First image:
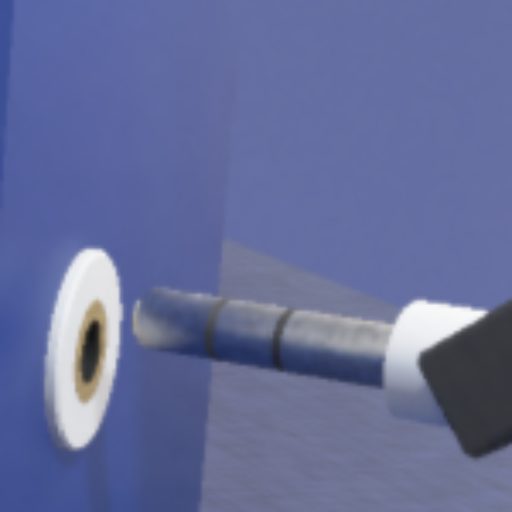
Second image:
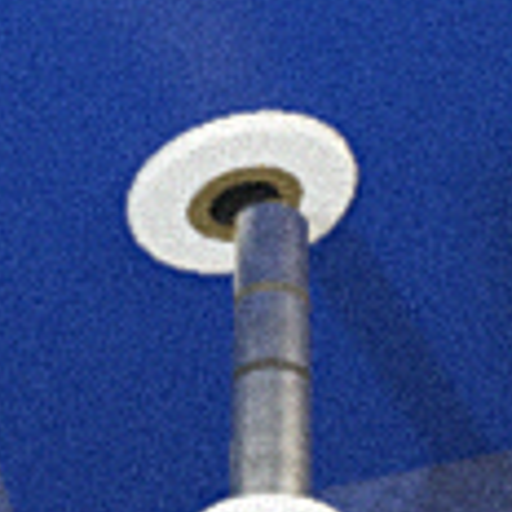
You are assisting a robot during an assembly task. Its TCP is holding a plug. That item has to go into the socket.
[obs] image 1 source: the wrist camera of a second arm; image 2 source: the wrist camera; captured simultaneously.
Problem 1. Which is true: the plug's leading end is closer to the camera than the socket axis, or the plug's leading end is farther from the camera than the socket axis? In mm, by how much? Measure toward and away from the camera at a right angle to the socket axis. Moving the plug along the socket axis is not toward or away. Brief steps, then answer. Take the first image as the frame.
The first image: tip at (143, 316), socket at (90, 351)
The second image: tip at (272, 217), socket at (245, 204)
Let g be the gap along the axis, d the offset away from the first image's camera, and s the offset downward in the first image
s ≈ -4.3 mm
In the first image it looks 4.9 mm out along the axis: 0.96 g + 0.29 d = 4.9
In the second image it looks 1.9 mm across the axis (right is positive): 0.93 d - 0.36 s = 1.9
Solving: g = 5.0 mm, d = 0.4 mm
So: 0.4 mm farther
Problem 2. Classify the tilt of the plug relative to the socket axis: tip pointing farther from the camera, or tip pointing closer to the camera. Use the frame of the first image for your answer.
farther
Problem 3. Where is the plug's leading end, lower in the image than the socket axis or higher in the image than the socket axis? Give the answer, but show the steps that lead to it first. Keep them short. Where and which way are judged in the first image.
Tip at (143, 316), socket at (90, 351)
Gap along the axis ≈ 5.0 mm
Pushed straight in, it lands at (97, 311)
Its miss has a component of 41.2 px up in the image
Scale that way ≈ 9.7 px/mm
Offset = 41.2 / 9.7 = 4.2 mm
So: higher
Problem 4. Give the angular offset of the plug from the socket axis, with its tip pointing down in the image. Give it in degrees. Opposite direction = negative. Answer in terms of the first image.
-2
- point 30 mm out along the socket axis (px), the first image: (376, 388)
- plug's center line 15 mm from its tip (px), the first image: (272, 338)
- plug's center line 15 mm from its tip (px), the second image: (271, 363)
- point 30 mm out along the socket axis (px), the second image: (327, 494)
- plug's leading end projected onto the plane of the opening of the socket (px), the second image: (259, 173)
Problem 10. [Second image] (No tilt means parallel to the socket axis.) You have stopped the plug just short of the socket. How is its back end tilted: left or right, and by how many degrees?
Left, 13°
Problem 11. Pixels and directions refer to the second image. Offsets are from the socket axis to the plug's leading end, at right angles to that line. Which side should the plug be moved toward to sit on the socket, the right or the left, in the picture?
left
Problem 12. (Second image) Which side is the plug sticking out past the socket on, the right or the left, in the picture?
right
